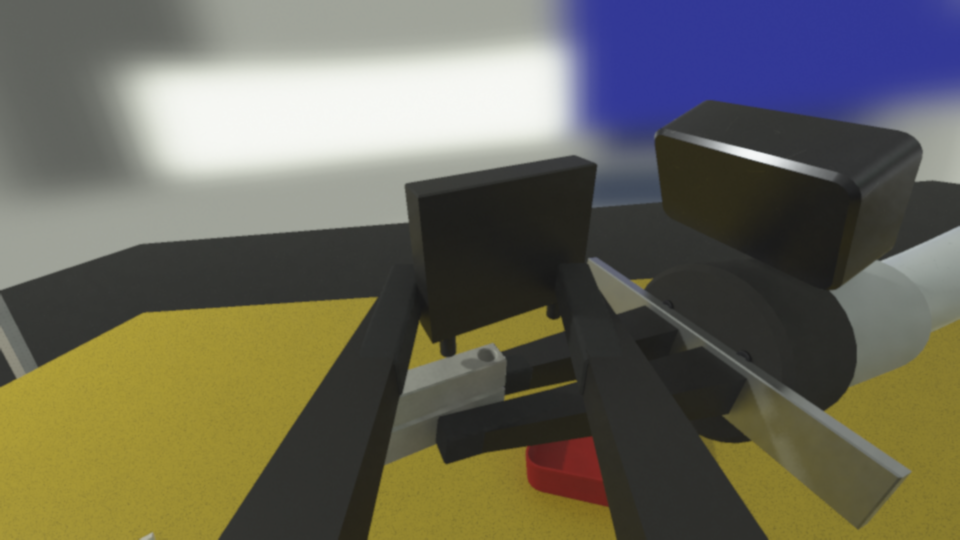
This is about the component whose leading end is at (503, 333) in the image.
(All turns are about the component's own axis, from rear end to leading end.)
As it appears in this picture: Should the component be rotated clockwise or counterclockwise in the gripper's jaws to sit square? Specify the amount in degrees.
28 degrees clockwise
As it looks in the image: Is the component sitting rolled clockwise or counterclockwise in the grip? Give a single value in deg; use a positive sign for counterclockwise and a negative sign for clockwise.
+28
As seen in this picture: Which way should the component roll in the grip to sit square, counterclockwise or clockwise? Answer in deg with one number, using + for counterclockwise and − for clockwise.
-28
